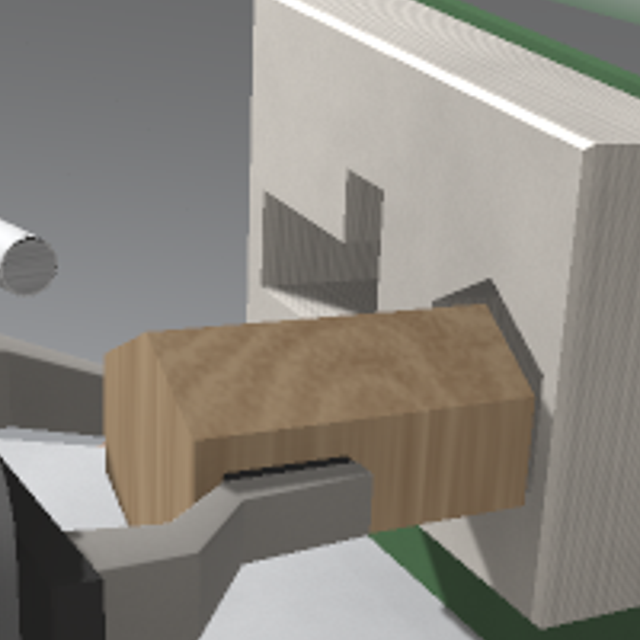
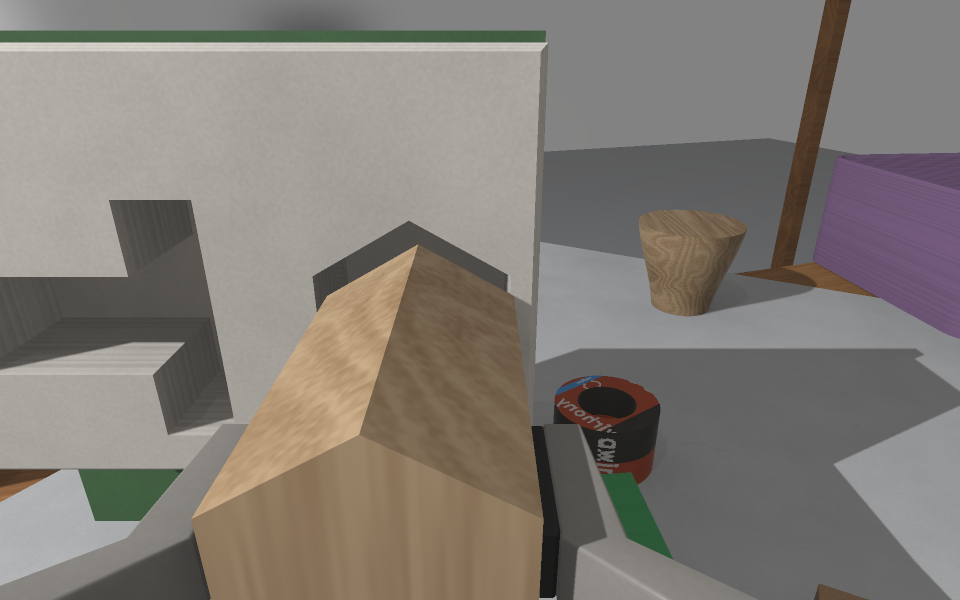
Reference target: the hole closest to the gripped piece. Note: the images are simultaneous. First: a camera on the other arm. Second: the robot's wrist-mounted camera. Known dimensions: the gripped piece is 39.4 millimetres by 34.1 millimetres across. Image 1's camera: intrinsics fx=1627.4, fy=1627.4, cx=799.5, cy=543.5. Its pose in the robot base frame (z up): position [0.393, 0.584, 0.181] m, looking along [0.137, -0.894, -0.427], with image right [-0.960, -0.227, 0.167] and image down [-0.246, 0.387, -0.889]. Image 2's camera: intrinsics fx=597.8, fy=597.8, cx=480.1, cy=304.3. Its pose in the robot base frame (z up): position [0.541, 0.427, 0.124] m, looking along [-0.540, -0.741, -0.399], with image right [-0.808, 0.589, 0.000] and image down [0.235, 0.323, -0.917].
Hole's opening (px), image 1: (480, 394)
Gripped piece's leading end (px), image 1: (476, 413)
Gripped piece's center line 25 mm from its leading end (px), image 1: (340, 431)
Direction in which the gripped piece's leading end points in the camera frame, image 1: [0.75, -0.17, 0.64]
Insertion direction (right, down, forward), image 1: [0.75, -0.17, 0.64]
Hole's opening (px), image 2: (414, 327)
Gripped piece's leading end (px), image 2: (422, 343)
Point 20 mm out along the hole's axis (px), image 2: (401, 382)
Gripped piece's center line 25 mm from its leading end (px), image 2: (407, 420)
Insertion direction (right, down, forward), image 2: [0.00, -0.40, 0.92]
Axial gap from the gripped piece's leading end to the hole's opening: 2 mm
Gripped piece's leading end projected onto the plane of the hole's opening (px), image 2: (423, 340)
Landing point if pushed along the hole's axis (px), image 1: (484, 412)

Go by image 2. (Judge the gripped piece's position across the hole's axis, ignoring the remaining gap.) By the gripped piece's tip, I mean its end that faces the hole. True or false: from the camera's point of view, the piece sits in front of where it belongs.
False

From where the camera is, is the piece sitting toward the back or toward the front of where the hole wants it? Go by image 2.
back

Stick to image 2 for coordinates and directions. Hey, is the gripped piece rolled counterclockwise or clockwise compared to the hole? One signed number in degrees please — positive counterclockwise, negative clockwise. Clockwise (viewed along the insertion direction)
0.0

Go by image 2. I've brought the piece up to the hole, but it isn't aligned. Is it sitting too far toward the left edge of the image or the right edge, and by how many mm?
The right edge, 2 mm
